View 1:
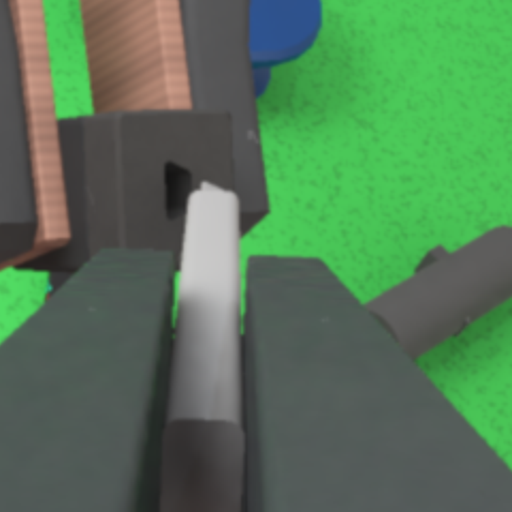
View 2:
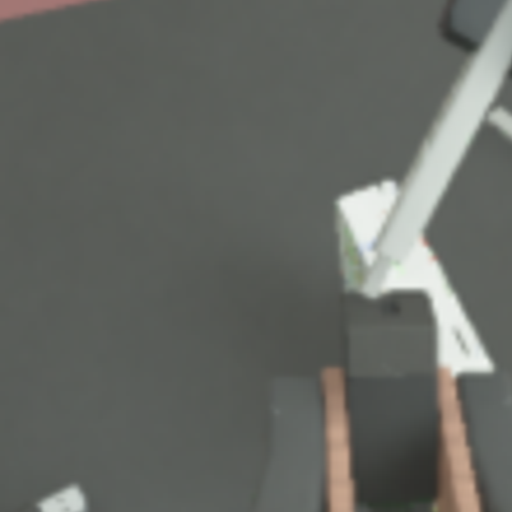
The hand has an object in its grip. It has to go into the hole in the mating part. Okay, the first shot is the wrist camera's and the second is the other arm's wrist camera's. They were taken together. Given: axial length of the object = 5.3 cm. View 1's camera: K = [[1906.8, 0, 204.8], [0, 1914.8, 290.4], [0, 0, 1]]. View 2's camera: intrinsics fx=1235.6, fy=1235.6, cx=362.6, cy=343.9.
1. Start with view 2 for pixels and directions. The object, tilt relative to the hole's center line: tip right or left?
Left
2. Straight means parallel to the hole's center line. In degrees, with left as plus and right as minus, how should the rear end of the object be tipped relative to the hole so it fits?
+29°
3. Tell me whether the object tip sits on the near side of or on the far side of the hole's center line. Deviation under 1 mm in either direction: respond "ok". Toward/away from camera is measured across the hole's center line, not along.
Far side
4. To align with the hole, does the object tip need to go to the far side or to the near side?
Near side
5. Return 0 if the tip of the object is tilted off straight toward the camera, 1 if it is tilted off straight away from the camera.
0
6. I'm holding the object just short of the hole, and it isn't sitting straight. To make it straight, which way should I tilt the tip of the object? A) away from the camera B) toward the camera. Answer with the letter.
A
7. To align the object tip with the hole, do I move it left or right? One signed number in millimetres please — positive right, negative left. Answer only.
+2.7
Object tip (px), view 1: (213, 206)
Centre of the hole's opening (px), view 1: (178, 190)
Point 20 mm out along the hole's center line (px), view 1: (304, 184)
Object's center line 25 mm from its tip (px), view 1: (209, 308)
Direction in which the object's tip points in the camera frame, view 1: [0.02, -0.34, 0.94]
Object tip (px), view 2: (366, 294)
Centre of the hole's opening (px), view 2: (388, 307)
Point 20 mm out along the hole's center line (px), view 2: (386, 146)
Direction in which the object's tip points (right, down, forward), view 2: [-0.47, 0.88, 0.02]
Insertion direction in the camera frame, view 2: [0.02, 0.93, 0.38]
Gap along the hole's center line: 1.2 mm
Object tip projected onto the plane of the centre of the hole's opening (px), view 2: (366, 304)
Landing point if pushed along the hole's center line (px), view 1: (206, 207)
